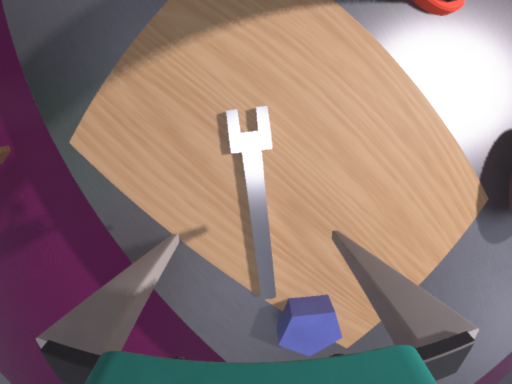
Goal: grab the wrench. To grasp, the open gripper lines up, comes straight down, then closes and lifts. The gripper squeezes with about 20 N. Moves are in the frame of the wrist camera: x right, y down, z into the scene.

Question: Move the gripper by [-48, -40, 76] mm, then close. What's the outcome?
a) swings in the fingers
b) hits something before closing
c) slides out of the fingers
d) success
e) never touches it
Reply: b

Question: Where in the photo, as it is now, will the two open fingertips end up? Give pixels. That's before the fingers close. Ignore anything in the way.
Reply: [153, 179] and [253, 176]

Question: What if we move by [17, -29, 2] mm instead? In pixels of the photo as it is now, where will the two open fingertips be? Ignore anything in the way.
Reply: [205, 189] and [356, 186]

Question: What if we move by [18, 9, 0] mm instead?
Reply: [207, 253] and [357, 247]

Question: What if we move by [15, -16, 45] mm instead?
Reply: [213, 206] and [333, 204]

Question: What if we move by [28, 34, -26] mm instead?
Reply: [220, 309] and [386, 297]
